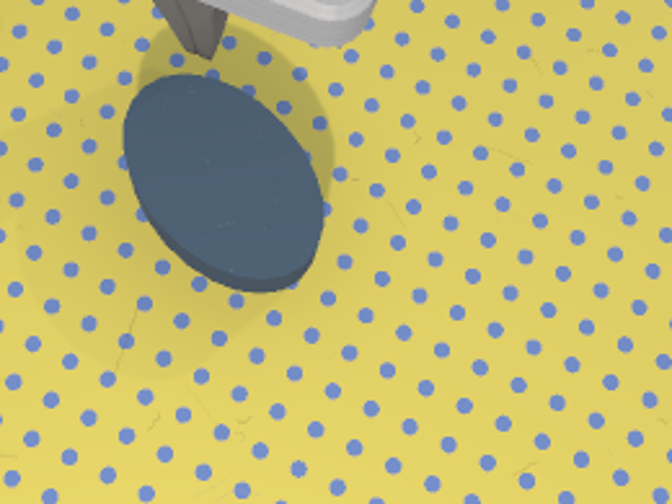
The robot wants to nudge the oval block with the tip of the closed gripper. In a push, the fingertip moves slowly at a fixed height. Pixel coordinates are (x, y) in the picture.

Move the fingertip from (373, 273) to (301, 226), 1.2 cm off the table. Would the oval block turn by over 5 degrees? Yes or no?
No
